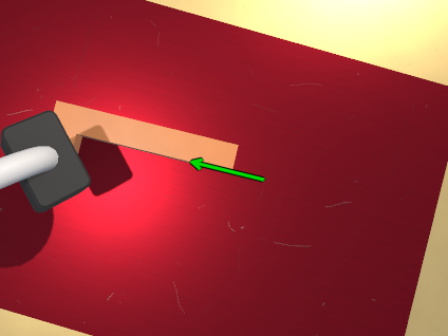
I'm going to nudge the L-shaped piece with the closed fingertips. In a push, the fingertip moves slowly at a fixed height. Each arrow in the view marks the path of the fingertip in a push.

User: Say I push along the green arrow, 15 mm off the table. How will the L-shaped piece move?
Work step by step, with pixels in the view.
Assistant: The push goes from [262, 179] to [192, 162].
In the view, it goes mostly left.
The center of mass is at [121, 144].
The push's line passes through the center of mass.
Pushing left, through the center of mass, slides it with almost no turn.
Answer: It slides along with almost no turn.
